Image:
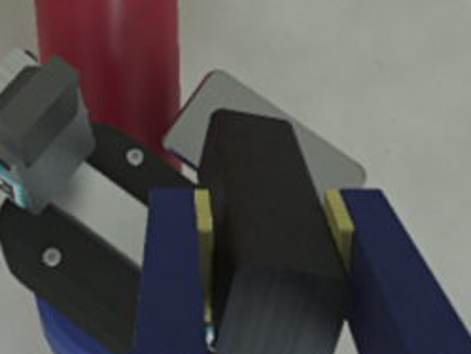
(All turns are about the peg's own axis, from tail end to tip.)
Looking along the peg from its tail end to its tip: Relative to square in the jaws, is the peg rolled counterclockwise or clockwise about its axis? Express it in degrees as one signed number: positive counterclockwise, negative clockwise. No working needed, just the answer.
-11
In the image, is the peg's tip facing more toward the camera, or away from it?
away
